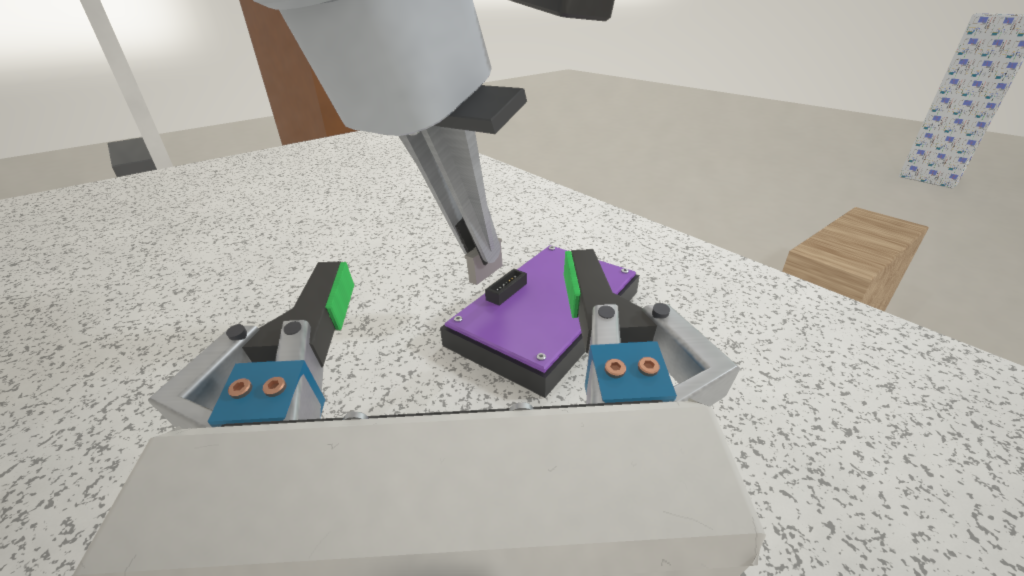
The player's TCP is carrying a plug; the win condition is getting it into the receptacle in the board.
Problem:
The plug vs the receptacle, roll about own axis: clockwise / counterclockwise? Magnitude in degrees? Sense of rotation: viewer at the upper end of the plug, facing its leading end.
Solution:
0 deg
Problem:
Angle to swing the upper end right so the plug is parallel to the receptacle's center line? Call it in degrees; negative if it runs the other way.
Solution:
2
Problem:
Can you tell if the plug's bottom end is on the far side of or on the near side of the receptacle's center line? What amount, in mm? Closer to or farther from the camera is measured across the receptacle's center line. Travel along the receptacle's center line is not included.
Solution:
Near side, 9.0 mm
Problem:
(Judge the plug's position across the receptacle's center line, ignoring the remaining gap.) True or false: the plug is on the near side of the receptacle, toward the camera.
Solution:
True
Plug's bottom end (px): (486, 274)
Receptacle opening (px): (506, 280)
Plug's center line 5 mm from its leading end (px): (485, 266)
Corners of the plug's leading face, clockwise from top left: (469, 282), (495, 263), (502, 266), (476, 285)
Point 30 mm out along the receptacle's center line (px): (504, 235)
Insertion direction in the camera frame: [0.02, 0.83, 0.55]
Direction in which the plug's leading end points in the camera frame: [0.06, 0.83, 0.55]
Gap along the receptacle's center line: 10.5 mm
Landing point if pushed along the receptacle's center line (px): (487, 289)
